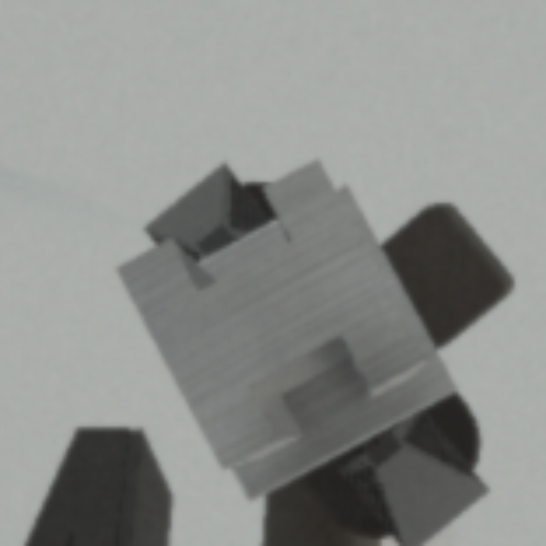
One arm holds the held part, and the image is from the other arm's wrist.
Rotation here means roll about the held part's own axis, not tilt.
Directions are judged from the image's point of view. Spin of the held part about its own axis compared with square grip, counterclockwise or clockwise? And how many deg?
Clockwise, 11°
